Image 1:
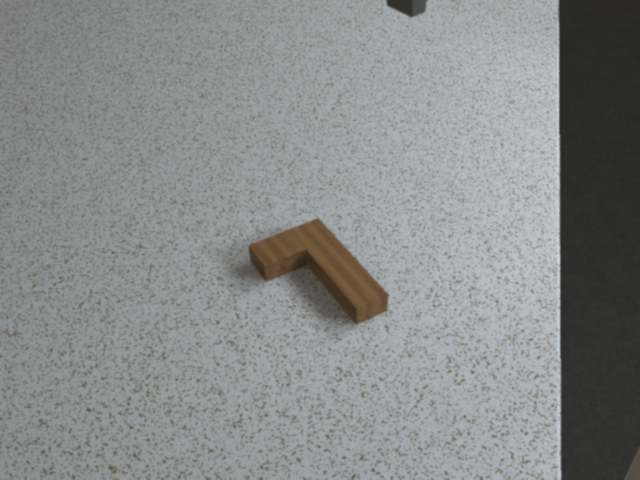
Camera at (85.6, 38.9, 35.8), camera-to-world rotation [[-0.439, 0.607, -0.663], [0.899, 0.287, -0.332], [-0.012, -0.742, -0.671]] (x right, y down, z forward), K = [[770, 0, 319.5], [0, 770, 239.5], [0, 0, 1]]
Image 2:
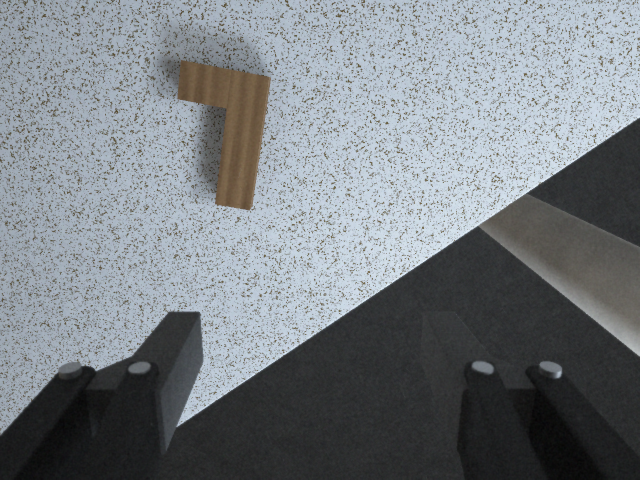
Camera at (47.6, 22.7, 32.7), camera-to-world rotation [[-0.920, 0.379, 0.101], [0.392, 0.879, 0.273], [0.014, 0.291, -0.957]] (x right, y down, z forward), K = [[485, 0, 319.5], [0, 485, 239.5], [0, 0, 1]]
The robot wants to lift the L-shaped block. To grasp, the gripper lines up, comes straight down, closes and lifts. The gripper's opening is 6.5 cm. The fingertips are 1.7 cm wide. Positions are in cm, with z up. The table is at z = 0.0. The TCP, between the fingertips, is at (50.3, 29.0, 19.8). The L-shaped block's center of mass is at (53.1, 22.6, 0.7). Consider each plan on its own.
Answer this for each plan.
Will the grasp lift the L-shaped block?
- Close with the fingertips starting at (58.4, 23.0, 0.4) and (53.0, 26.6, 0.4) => Yes
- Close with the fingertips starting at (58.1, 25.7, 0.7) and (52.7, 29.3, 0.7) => Yes
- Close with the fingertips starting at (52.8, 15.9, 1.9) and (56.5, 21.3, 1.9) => No
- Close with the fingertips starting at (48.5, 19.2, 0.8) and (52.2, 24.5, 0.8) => No
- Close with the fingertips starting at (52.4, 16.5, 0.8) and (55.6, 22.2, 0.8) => Yes
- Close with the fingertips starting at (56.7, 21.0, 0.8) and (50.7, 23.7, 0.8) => Yes
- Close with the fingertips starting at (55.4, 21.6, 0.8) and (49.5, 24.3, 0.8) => Yes
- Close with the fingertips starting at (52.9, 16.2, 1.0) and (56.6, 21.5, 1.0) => Yes
